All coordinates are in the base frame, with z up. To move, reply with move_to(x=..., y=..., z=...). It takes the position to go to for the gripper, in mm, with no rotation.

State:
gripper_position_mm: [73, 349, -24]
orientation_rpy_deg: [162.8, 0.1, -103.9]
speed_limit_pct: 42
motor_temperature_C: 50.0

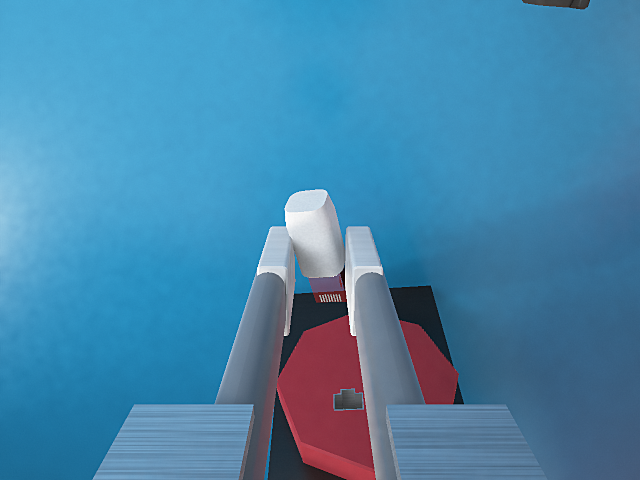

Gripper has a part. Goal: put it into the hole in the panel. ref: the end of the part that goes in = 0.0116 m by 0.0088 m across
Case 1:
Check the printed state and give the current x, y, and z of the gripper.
[73, 349, -24]
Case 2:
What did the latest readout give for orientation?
[162.8, 0.1, -103.9]
